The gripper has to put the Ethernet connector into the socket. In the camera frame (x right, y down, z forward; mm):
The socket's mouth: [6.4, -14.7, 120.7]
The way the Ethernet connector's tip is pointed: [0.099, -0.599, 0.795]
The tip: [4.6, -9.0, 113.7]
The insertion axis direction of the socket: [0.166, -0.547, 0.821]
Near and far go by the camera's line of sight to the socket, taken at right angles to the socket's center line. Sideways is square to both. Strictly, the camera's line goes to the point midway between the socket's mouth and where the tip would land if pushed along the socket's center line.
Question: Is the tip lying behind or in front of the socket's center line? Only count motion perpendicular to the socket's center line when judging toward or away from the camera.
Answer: Behind
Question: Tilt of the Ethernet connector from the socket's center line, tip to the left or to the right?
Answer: Left
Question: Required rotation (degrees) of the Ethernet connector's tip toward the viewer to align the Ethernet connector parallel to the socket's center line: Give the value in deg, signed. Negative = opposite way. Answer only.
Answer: -2
